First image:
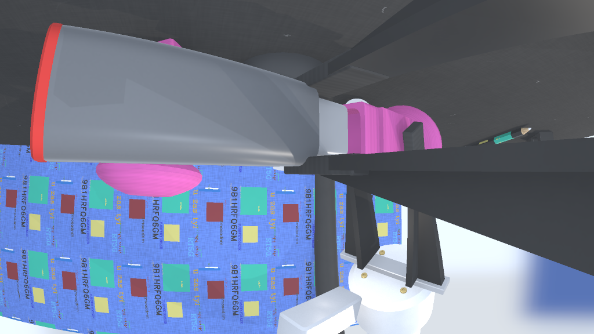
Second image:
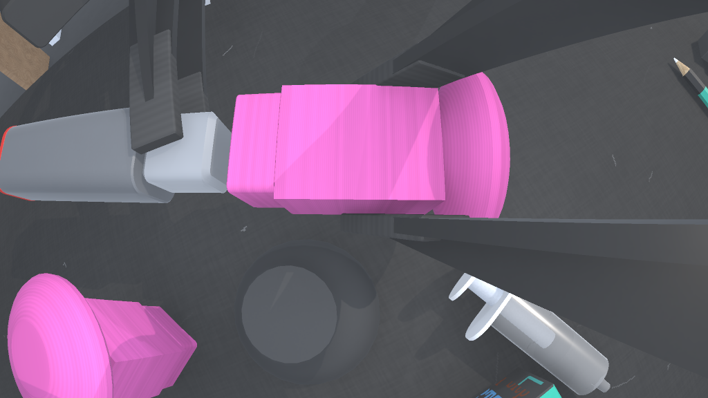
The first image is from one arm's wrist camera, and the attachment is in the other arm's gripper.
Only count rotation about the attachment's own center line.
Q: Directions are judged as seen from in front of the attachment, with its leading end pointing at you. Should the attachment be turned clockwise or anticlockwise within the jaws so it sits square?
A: clockwise
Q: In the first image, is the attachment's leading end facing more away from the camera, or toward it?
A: toward
